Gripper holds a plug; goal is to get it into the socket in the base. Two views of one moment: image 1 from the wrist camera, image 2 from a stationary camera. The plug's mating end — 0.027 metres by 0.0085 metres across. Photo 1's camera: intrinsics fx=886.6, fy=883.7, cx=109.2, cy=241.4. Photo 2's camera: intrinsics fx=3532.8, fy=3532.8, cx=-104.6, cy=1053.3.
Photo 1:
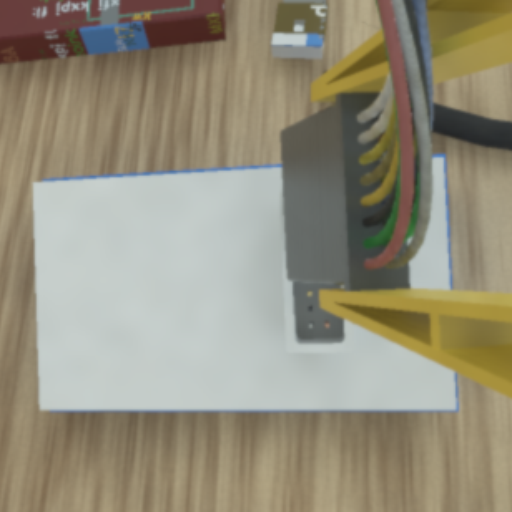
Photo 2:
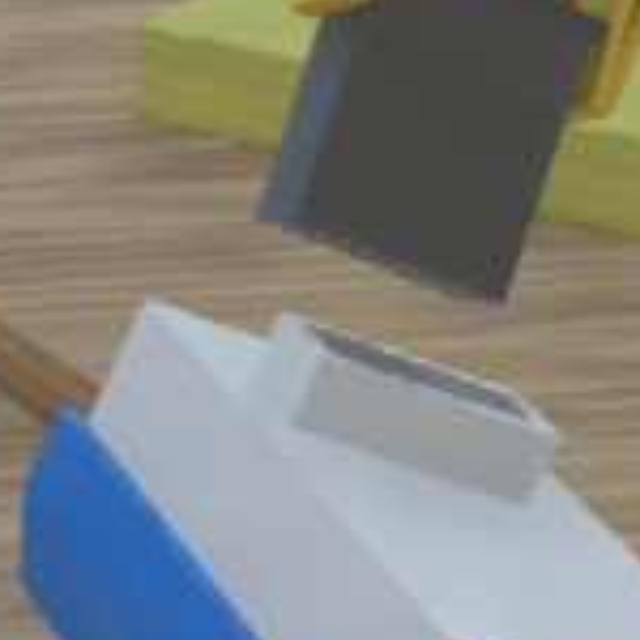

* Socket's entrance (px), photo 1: (316, 269)
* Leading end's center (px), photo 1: (306, 204)
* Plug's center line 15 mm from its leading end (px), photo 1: (337, 198)
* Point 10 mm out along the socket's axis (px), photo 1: (316, 269)
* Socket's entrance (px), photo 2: (422, 374)
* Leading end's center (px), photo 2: (379, 262)
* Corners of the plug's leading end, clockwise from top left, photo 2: (251, 217), (293, 220), (506, 307), (461, 302)
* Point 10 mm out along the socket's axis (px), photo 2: (467, 288)
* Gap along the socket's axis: 9.6 mm
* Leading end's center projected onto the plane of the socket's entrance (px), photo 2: (337, 347)
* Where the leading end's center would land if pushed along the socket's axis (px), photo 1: (306, 208)
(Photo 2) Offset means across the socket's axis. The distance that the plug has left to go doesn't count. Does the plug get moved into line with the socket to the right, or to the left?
right
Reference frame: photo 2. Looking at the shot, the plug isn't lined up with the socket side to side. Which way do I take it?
Right
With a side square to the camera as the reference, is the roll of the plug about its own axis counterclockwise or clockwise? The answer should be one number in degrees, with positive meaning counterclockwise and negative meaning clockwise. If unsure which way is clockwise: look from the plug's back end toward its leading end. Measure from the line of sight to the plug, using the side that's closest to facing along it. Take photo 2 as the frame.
31
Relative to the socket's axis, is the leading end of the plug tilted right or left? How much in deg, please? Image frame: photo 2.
9° right
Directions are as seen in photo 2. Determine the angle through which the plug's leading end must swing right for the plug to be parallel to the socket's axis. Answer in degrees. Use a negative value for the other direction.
-9
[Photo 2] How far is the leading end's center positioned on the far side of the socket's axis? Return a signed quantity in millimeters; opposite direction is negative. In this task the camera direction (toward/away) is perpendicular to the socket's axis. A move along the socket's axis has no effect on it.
-7.1
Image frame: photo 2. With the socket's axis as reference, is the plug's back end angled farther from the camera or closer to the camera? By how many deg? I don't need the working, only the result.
18° farther
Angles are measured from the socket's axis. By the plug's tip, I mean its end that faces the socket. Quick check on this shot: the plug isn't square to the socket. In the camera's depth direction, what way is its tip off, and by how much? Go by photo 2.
Toward the camera, 18°
